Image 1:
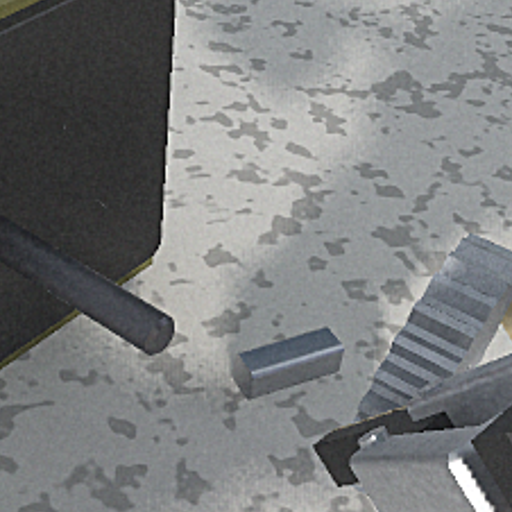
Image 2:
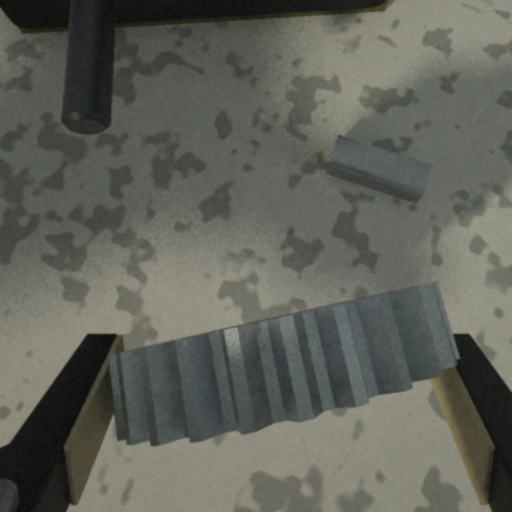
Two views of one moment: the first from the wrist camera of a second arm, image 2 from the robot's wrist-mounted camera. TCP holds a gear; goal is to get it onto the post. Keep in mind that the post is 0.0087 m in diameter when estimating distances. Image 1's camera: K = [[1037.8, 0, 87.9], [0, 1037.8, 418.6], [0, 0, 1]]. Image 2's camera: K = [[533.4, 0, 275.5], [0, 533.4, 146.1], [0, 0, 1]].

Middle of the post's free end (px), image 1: (163, 338)
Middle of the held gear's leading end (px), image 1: (403, 358)
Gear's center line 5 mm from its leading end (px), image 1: (426, 370)
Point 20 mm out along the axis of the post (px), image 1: (245, 388)
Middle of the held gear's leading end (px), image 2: (275, 317)
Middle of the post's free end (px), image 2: (86, 127)
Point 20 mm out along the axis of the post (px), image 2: (78, 235)
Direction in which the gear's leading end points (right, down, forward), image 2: [-0.21, -0.93, 0.29]
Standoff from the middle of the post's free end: 35 mm
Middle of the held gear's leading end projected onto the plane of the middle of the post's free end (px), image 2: (262, 126)
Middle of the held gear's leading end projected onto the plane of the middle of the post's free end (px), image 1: (260, 280)
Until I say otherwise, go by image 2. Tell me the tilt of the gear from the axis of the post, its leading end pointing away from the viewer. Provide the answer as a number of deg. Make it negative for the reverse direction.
-3.3
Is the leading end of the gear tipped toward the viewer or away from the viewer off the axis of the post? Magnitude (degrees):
Toward, 3.3°
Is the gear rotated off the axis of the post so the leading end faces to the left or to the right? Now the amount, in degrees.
Left, 8.5°
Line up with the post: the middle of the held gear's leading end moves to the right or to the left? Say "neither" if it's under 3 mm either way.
Left
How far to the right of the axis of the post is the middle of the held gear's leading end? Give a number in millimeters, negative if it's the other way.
32
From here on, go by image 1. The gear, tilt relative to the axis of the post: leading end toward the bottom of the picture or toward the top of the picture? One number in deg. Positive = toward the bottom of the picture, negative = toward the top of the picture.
2.4
